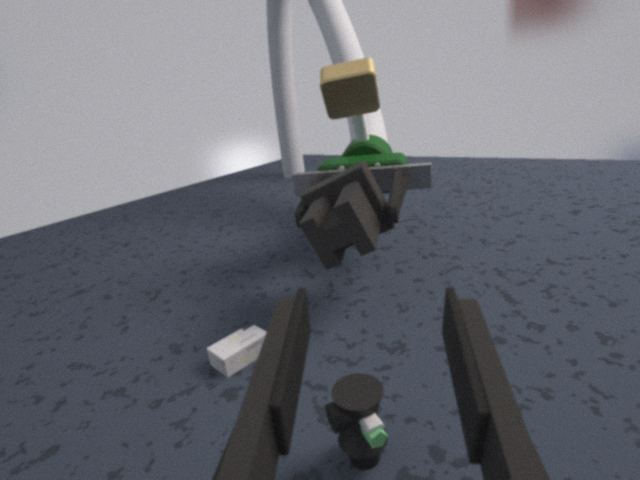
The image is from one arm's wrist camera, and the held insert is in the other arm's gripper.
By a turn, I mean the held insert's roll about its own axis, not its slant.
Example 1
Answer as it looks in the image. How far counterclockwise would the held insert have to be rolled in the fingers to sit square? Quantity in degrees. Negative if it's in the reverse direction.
-22

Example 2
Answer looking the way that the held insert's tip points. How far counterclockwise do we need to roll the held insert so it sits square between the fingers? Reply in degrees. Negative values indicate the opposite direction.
+22

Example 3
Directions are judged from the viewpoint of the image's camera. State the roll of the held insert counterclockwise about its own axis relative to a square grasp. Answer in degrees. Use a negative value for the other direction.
+22
